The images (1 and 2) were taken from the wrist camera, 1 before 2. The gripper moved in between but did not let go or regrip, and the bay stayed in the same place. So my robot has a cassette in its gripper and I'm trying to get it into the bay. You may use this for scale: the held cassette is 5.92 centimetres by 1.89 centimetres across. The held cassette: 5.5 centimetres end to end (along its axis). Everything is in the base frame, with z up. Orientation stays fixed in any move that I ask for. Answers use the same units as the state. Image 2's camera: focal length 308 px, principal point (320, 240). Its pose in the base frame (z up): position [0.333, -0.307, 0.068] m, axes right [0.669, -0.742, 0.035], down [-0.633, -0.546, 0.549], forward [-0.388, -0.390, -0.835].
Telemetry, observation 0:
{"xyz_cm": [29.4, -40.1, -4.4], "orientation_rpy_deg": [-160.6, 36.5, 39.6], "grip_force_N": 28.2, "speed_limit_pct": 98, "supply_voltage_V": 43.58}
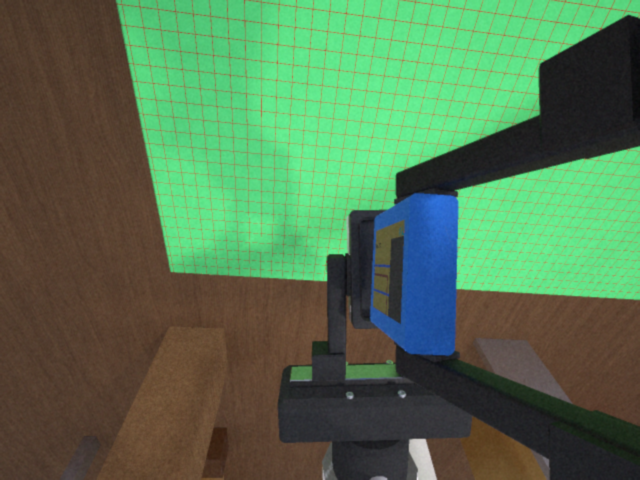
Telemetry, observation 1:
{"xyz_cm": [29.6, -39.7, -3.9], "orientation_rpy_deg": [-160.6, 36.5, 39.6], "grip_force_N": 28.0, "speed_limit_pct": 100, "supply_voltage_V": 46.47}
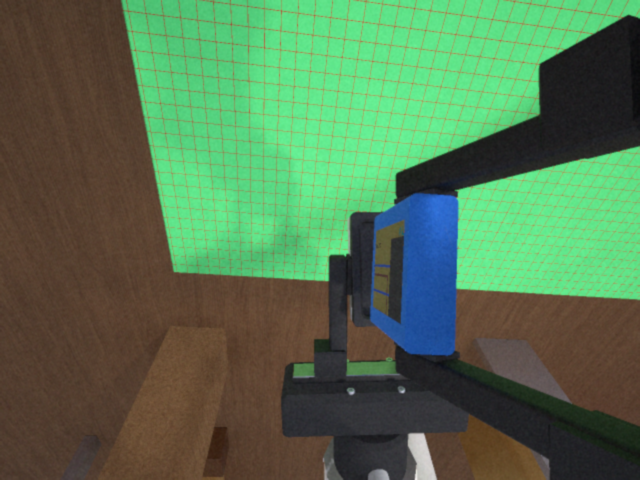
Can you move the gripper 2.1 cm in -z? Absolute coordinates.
[29.6, -39.7, -6.0]
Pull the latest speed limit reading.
100%
